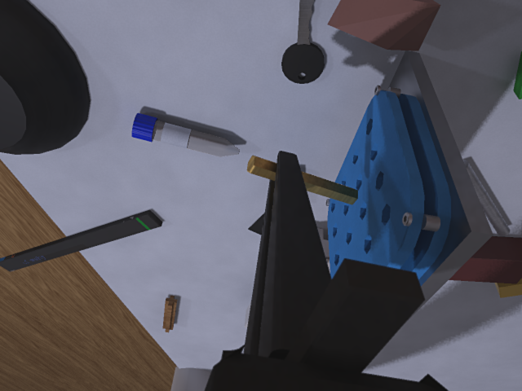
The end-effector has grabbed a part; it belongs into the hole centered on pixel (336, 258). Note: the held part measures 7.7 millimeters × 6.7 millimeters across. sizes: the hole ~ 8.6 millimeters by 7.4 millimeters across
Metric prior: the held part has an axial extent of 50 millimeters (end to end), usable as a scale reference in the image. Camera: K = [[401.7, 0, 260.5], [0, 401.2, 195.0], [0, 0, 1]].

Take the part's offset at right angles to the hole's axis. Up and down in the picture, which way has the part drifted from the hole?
Up
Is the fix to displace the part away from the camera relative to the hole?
Yes
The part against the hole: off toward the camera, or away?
toward the camera
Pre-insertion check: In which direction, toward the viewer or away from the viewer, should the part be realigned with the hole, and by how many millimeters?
Away from the viewer, 31.9 mm
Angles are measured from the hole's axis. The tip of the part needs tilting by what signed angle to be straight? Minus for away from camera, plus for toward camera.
+20°
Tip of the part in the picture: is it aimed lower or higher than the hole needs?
lower
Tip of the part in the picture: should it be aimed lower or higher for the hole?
higher
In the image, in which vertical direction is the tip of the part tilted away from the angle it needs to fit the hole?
Down
